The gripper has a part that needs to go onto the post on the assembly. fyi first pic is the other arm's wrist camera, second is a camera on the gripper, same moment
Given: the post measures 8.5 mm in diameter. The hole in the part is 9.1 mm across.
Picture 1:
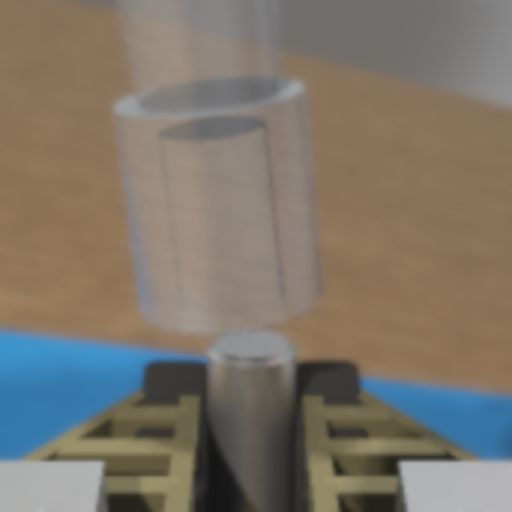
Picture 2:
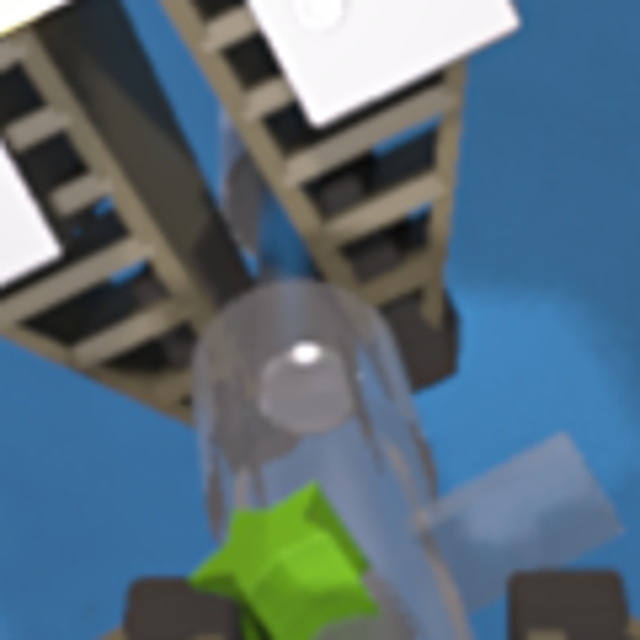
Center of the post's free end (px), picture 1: (251, 342)
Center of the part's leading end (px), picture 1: (233, 300)
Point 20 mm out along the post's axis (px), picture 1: (251, 135)
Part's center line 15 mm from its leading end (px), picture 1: (213, 135)
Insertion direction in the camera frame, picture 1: [0.00, 0.97, 0.23]
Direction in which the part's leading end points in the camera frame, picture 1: [0.11, 0.96, 0.26]
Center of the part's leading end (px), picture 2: (295, 374)
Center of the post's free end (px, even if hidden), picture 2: (310, 396)
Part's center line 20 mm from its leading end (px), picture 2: (325, 507)
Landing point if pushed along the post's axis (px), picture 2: (293, 332)
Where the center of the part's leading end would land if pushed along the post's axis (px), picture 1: (233, 367)
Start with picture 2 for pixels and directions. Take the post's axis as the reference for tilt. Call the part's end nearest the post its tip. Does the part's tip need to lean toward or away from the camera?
It needs to lean toward the camera.
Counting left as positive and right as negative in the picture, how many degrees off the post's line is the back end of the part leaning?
-5°
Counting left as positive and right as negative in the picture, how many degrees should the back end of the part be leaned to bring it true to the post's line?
5°
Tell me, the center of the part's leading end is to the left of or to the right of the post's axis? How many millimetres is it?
1.1 mm left
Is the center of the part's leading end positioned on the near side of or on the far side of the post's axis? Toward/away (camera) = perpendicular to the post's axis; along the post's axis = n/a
Near side
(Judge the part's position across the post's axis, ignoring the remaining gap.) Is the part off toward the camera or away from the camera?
toward the camera
